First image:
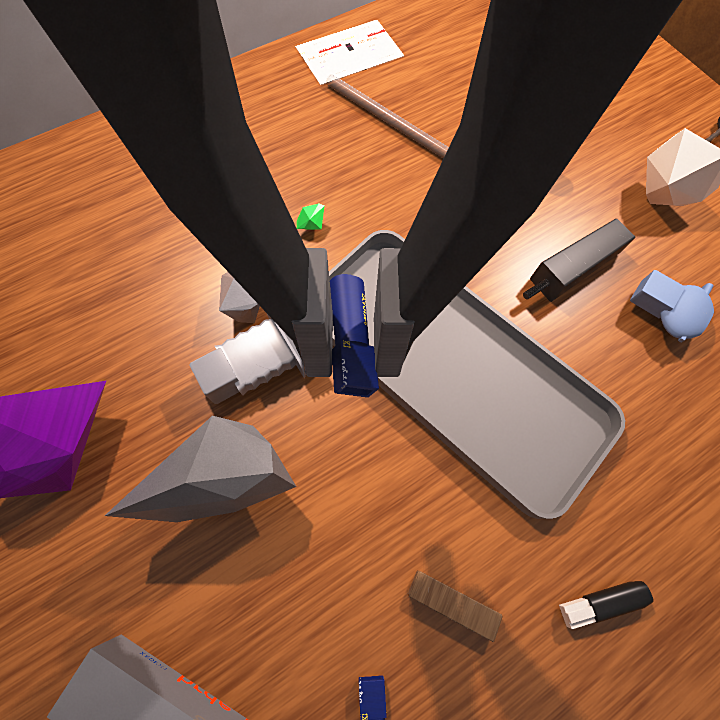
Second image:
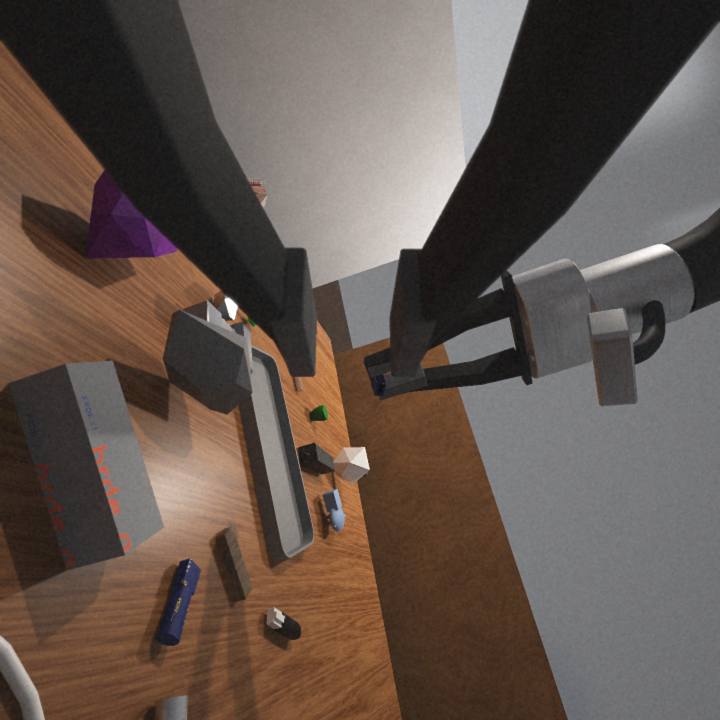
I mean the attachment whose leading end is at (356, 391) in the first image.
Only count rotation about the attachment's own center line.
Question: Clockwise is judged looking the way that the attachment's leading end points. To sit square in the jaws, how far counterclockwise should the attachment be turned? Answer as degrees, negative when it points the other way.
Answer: -27

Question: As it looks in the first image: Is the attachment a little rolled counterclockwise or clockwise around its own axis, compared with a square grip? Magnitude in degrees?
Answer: Clockwise, 27°

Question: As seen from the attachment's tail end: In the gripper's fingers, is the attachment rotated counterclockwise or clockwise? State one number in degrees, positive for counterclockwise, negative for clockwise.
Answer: 27
